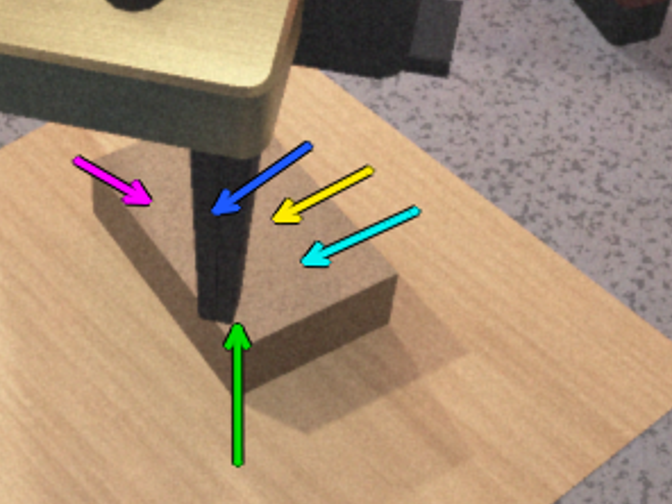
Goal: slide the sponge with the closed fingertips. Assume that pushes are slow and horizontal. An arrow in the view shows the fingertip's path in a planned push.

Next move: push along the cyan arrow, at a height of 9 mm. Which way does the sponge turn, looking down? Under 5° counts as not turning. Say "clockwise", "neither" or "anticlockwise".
clockwise
